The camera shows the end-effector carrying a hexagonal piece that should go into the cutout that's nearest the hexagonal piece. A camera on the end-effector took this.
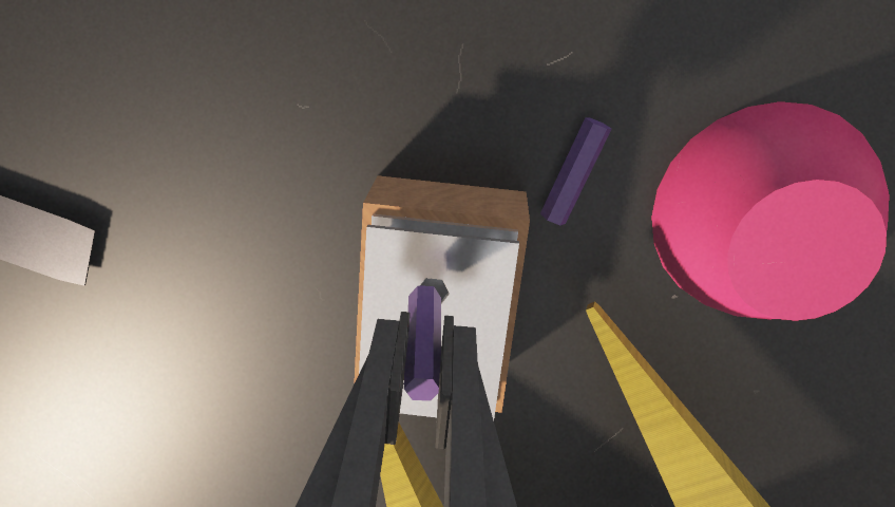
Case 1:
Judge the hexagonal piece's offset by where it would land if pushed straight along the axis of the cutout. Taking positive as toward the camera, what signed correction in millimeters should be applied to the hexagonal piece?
-2.2 mm
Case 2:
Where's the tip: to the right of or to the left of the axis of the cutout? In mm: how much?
left, 1.8 mm
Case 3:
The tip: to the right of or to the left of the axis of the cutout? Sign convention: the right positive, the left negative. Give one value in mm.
-1.8
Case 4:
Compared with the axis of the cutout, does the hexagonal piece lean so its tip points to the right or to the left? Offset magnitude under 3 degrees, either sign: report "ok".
left
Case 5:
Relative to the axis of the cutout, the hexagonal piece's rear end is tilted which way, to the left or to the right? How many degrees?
right, 7 degrees
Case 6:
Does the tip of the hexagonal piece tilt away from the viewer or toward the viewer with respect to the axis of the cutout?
toward
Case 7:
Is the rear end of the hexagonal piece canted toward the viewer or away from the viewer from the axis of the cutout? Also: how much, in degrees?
away, 14 degrees
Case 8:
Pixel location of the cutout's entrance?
(432, 291)
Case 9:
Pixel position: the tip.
(424, 296)
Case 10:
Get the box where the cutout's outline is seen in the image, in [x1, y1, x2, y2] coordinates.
[417, 278, 448, 305]
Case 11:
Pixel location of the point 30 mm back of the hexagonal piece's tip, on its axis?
(422, 389)
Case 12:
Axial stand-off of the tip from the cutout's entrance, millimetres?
8.0 mm
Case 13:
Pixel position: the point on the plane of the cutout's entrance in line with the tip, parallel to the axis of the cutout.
(427, 283)
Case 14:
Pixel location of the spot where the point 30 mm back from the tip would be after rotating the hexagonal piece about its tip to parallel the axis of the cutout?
(411, 360)
